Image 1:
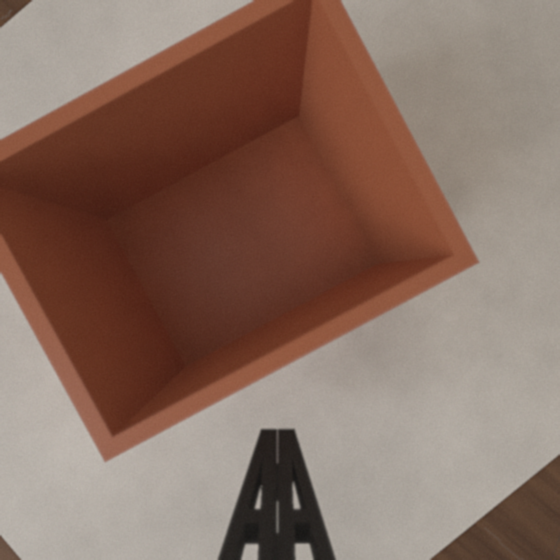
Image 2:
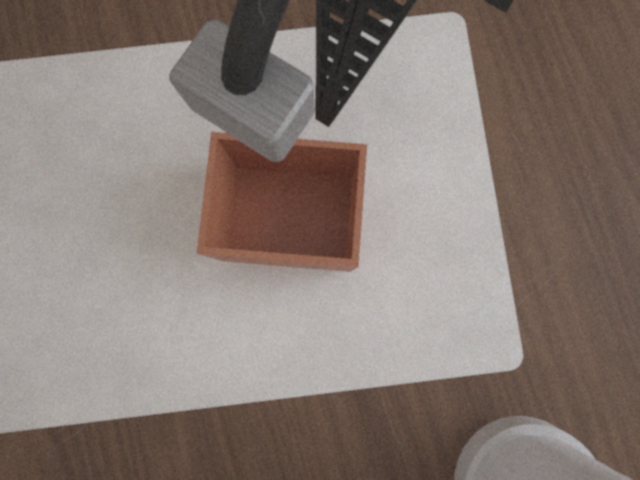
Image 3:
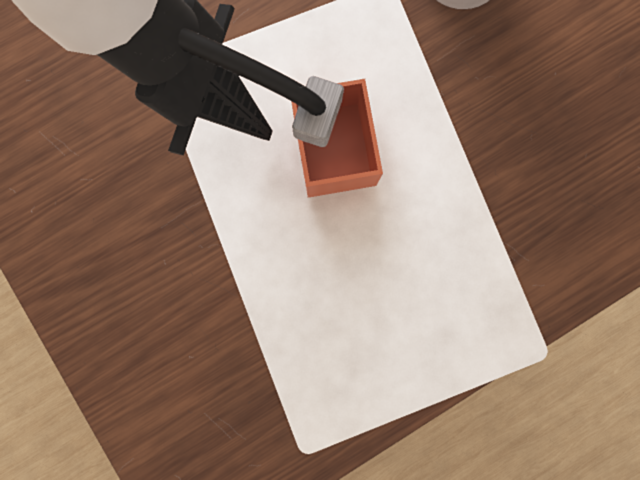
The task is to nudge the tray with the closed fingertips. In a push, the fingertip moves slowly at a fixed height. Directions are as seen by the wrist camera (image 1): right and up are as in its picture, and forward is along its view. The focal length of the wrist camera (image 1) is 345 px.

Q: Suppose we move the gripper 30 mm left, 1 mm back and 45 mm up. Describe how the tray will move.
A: It slides, and turns clockwise by about 25° (seen from above).

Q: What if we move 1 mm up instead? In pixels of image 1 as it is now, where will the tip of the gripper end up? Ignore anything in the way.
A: (277, 435)
